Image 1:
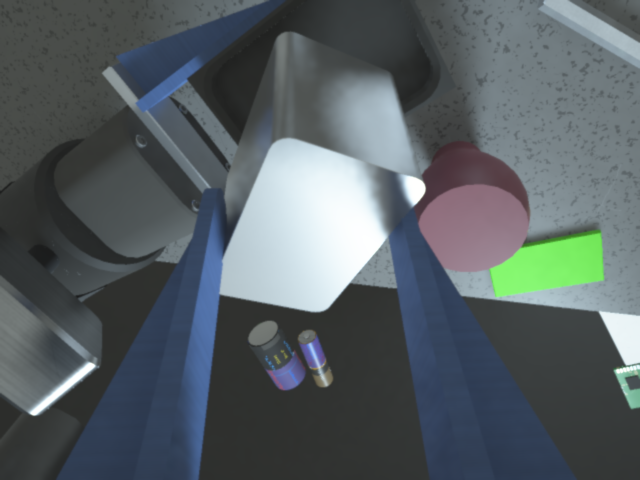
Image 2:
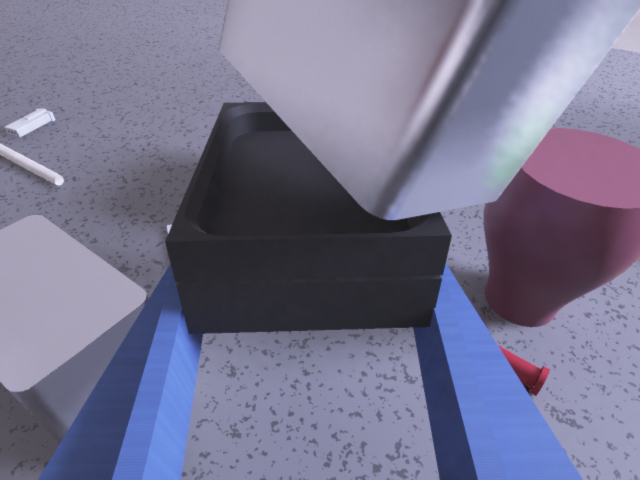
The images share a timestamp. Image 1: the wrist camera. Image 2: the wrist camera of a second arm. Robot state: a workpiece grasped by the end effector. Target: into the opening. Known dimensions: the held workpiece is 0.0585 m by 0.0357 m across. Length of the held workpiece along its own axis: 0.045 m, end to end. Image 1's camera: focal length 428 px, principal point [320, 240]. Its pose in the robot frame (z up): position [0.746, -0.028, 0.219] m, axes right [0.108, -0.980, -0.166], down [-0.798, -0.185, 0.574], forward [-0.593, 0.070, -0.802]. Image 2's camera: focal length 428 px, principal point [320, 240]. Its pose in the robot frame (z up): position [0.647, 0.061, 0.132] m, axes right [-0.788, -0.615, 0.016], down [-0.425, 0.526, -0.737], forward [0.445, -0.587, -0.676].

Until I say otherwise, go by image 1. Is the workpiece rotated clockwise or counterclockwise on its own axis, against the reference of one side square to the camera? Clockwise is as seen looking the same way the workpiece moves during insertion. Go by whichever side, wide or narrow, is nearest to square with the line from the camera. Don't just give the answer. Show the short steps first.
Across its leading end, its midline runs from [248, 117] to [352, 152]
Square to the camera, that would run from [246, 136] to [358, 135]
So it's rolled about 23° clockwise
=> clockwise

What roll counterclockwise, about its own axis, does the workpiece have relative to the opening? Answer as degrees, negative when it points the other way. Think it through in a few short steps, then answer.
Across its leading end, its midline runs from [248, 117] to [352, 152]
Matched to the opening, that would run from [266, 94] to [333, 170]
So it's rolled about 33° counterclockwise
=> 33

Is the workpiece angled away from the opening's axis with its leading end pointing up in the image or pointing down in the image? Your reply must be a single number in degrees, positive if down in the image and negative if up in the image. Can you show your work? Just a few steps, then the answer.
Leading end at [302, 135]
30 mm back along its center line: [304, 203]
If it were straight, that would be at [290, 172]
The difference has a component of 33.0 px down in the image
At about 3.46 px/mm, that's 33.0 / 3.46 = 9.5 mm
Its back end leans asin(9.5 / 30) = 18° that way, so its leading end points up in the image
=> -18

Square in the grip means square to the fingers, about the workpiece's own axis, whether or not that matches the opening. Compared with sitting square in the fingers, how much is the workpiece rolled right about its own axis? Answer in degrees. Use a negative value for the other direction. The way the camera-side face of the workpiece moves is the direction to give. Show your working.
Across its leading end, its midline runs from [248, 117] to [352, 152]
Square in the fingers, that would run from [246, 137] to [358, 134]
So it's rolled about 23° right
=> 23

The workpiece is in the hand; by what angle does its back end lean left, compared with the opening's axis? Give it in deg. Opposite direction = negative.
-6

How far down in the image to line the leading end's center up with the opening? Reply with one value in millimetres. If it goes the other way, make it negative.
-13.8

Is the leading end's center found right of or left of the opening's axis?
left
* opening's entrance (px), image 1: [318, 82]
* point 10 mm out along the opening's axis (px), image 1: [316, 89]
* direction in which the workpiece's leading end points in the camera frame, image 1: [-0.04, -0.77, 0.64]
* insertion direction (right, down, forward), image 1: [0.07, -0.52, 0.85]
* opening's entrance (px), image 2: [306, 150]
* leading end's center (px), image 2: [351, 117]
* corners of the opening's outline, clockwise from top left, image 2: [233, 105], [375, 104], [429, 225], [187, 230]
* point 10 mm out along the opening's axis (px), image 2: [305, 109]
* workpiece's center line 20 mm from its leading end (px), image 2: [394, 16]
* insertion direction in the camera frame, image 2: [0.00, 0.81, 0.59]
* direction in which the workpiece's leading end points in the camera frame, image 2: [-0.33, 0.72, 0.61]
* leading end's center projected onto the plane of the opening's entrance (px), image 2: [348, 171]
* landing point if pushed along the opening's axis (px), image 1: [306, 124]

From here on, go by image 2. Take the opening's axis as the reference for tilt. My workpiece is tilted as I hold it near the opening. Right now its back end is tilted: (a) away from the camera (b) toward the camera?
b

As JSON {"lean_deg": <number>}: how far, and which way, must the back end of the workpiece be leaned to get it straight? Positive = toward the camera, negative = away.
{"lean_deg": -4}
